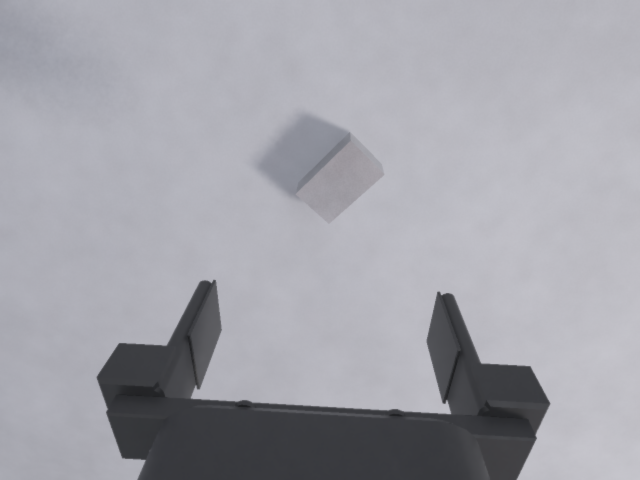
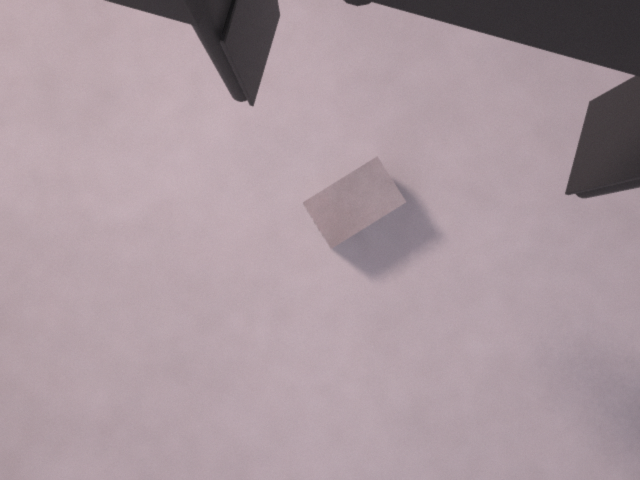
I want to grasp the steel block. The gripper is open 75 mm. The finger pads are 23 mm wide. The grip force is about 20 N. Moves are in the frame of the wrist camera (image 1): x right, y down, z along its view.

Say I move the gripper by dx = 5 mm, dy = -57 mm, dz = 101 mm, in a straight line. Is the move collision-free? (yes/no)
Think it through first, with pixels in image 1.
Path of the gripper's tip: [324, 311] to [331, 186]
Height above the table: 104 mm to -12 mm
After 104 mm, a finger hits the table at [399, 179].
Answer: no
